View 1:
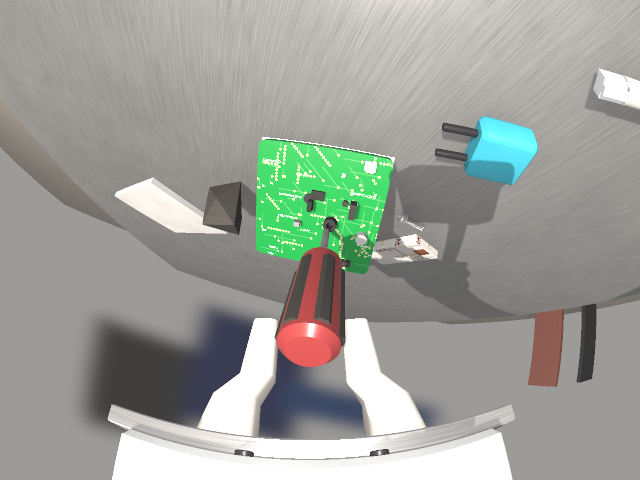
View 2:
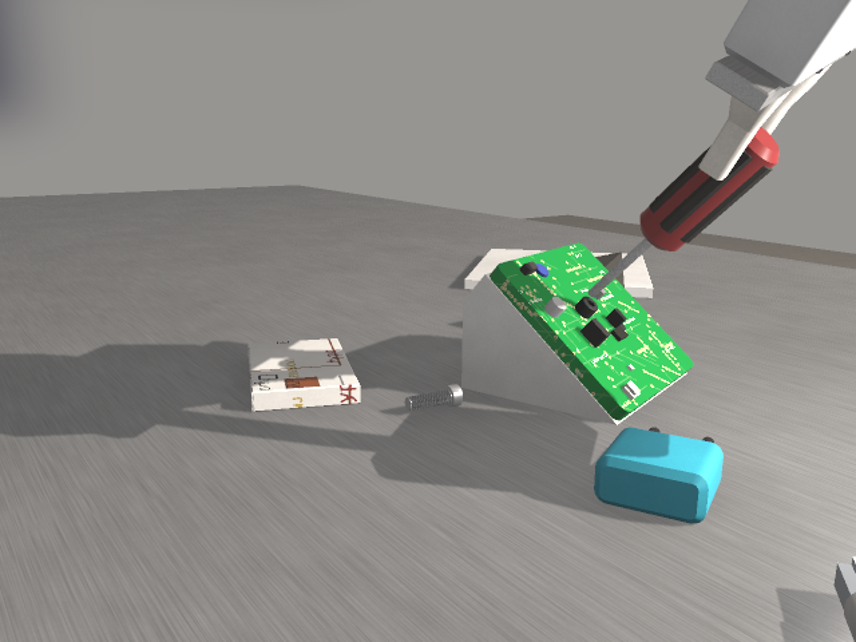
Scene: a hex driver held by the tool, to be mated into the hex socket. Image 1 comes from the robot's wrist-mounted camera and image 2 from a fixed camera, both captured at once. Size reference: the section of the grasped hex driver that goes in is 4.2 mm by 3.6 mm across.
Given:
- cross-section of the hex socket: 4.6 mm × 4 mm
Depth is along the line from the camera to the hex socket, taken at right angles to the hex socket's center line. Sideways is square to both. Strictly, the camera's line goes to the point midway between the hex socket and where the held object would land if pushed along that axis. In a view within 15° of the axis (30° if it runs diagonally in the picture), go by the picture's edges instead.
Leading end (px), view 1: (326, 231)
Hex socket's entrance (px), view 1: (329, 226)
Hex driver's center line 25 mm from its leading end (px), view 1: (323, 249)
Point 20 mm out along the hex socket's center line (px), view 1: (323, 241)
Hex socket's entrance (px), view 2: (590, 302)
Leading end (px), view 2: (590, 294)
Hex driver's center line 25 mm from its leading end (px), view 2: (628, 259)
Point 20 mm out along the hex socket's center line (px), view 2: (620, 272)
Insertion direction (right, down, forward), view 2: [-0.53, 0.64, 0.56]
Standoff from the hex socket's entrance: 0.002 m
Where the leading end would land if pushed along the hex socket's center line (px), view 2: (587, 297)
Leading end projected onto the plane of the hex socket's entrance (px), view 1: (326, 229)
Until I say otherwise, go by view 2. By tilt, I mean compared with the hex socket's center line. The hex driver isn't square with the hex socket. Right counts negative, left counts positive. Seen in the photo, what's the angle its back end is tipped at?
-3°
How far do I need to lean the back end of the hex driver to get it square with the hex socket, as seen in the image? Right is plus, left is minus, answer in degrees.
-3°
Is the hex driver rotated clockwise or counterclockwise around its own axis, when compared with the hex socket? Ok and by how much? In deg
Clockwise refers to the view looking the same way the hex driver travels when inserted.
Unclear from this view: probably between 11 deg clockwise and 26 deg counterclockwise. I'd look again from closer, or from another side.
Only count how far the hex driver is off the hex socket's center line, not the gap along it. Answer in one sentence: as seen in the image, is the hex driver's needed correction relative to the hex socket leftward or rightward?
Its needed correction is rightward.
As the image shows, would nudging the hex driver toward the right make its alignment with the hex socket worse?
No
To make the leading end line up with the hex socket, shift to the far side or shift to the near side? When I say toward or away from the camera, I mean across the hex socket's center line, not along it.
Near side
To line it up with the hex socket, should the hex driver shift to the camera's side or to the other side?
the camera's side
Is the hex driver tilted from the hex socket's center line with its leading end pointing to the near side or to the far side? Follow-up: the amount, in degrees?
Far side, 6 deg
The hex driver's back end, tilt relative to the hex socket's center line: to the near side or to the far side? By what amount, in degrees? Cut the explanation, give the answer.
Near side, 6 deg
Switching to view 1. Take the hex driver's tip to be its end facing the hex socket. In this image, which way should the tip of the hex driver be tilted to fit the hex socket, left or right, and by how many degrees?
Right, 5 degrees
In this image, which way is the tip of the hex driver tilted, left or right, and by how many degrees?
Left, 5 degrees
